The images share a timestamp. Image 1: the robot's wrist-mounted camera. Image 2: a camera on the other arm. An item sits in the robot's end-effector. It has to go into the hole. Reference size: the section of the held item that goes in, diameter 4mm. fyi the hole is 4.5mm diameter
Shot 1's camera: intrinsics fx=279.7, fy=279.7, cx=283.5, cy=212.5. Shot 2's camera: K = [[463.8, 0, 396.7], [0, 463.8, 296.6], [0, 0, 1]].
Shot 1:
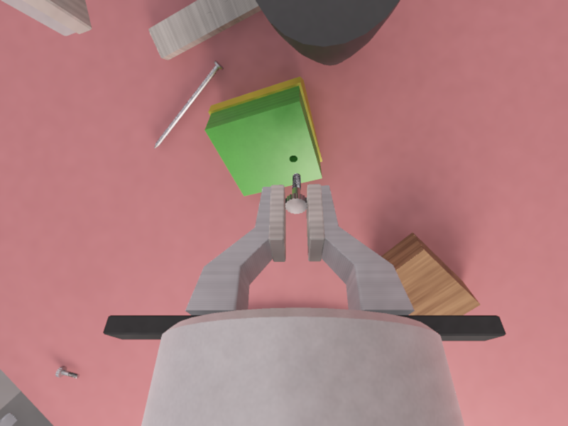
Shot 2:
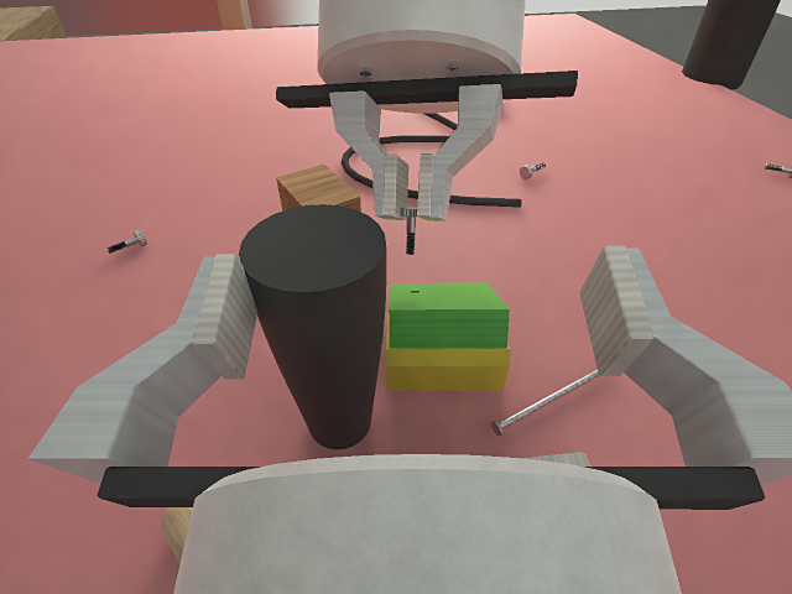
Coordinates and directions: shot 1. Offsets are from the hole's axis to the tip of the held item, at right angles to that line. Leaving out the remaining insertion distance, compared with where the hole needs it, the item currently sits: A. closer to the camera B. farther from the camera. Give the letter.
A

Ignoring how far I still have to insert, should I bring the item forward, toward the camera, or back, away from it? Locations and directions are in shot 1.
I should bring it back.

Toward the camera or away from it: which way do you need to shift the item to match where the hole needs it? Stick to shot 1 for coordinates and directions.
Away

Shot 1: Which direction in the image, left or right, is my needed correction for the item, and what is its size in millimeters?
Left, 1.5 mm
